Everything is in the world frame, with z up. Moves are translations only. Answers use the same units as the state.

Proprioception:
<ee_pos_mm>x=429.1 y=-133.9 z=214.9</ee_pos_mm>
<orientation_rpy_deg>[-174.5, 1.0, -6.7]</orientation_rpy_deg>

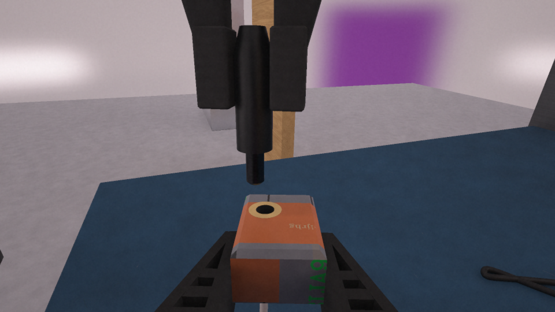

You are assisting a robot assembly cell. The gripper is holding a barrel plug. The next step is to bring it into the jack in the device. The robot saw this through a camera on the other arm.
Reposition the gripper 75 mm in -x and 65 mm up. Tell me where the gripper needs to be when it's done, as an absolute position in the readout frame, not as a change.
x=354.1 y=-133.9 z=279.9
